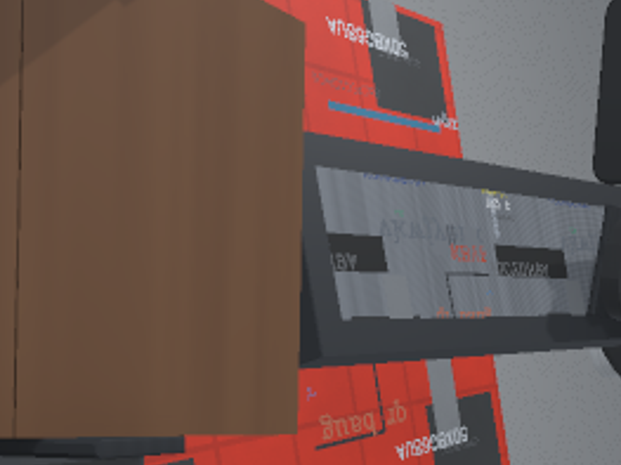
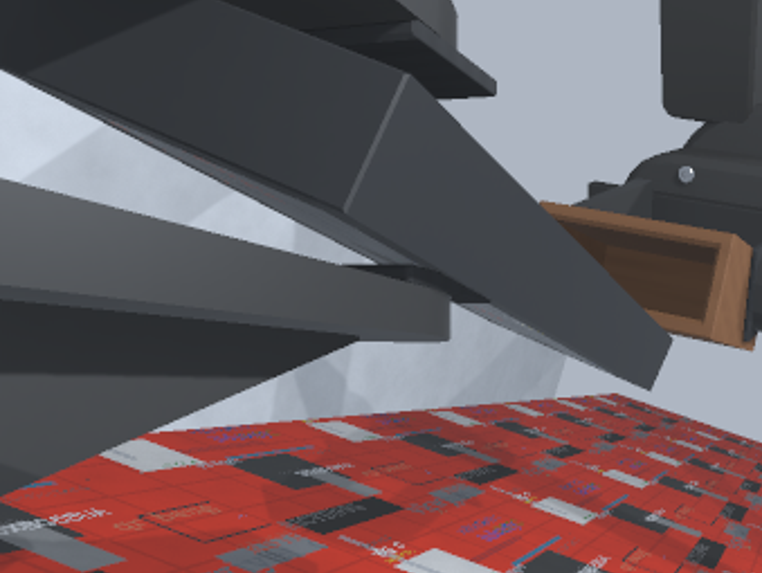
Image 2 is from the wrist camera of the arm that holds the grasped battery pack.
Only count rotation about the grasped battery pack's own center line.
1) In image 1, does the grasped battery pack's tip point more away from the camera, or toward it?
toward
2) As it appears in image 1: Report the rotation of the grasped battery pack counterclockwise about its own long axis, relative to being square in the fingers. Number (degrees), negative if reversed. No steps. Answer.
+21
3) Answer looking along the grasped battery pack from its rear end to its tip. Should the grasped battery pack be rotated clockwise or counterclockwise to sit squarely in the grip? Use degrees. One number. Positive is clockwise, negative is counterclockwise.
-21
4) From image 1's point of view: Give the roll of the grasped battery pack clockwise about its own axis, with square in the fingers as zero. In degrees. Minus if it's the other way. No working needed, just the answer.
-21
